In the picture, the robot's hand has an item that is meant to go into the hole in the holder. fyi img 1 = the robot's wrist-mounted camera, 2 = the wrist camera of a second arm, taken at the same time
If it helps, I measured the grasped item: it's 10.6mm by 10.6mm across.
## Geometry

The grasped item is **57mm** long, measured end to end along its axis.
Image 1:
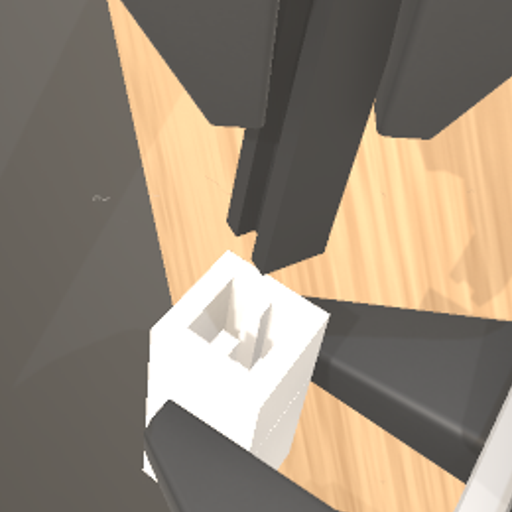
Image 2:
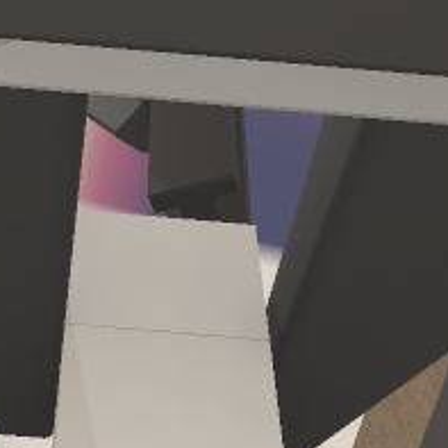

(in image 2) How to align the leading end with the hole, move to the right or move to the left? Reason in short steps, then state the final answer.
Leading end at (200, 218), hole at (150, 280)
Gap along the axis ≈ 12.4 mm
Pushed straight in, it lands at (205, 288)
Its miss has a component of 54.8 px to the right
Scale that way ≈ 8.73 px/mm
Offset = 54.8 / 8.73 = 6.3 mm
Answer: Left
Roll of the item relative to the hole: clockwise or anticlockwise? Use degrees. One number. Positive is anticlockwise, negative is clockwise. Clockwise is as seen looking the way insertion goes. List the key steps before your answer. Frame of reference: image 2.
Across its leading end, its midline runs from (163, 227) to (239, 209)
Matched to the hole, that would run from (162, 214) to (239, 222)
So it's rolled about 25° clockwise
Answer: -25
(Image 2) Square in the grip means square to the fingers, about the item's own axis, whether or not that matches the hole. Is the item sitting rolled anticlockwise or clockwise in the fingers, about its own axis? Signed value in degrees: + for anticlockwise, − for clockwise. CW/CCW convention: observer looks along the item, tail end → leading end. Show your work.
Across its leading end, its midline runs from (163, 227) to (239, 209)
Square in the fingers, that would run from (173, 240) to (229, 195)
So it's rolled about 31° anticlockwise
Answer: 31
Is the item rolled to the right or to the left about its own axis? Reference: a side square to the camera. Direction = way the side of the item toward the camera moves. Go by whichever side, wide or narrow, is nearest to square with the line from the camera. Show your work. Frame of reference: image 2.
Across its leading end, its midline runs from (163, 227) to (239, 209)
Square to the camera, that would run from (161, 220) to (240, 216)
So it's rolled about 14° to the left
Answer: Left
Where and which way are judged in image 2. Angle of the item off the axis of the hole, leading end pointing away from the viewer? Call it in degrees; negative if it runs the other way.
2
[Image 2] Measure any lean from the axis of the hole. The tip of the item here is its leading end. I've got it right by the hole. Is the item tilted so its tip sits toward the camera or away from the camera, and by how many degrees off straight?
Tip away from the camera, 2°
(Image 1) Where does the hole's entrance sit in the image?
(242, 320)
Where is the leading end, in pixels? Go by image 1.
(274, 239)
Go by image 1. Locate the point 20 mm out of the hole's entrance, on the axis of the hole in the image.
(258, 233)
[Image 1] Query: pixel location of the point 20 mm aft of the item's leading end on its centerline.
(300, 140)
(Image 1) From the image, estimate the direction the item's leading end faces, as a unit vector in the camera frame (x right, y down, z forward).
[-0.14, 0.78, 0.61]
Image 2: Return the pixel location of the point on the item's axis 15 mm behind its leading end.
(199, 143)
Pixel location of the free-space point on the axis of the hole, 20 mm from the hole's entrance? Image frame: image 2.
(149, 173)
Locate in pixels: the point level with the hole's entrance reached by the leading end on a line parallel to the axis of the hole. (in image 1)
(263, 290)
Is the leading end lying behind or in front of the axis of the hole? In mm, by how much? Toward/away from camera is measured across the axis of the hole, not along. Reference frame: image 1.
6.1 mm behind
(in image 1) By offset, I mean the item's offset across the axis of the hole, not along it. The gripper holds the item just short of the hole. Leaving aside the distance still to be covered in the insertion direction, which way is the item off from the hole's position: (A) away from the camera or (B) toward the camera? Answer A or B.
A
